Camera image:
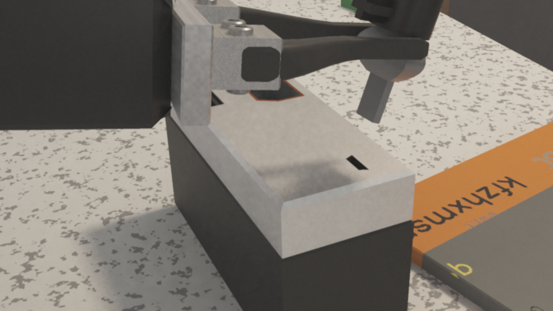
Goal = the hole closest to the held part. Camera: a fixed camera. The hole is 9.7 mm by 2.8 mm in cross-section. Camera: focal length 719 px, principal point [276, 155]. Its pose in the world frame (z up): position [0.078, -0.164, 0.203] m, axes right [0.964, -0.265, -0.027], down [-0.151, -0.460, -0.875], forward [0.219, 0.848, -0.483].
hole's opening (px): [356, 163]
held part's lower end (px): [366, 118]
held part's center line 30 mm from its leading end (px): [403, 13]
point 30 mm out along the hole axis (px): [359, 65]
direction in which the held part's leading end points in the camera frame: [-0.28, 0.90, 0.34]
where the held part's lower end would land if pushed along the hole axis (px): [364, 162]

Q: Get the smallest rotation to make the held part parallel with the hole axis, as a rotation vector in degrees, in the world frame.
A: [3, -20, 0]

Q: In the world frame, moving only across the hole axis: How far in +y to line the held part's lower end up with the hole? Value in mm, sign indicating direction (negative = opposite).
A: 1

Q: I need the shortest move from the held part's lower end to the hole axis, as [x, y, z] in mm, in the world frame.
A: [-2.4, 0.5, 0.0]

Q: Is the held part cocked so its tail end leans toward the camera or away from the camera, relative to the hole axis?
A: away

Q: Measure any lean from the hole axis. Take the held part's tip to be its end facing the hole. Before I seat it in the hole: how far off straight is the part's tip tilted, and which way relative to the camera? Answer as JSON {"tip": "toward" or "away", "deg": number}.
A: {"tip": "toward", "deg": 10.6}

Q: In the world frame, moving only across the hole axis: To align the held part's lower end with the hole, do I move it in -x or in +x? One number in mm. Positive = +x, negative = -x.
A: -2

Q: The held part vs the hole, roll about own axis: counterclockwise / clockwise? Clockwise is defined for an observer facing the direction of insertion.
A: counterclockwise

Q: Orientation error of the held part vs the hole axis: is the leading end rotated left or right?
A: left

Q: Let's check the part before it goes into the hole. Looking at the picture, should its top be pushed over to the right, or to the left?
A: Left
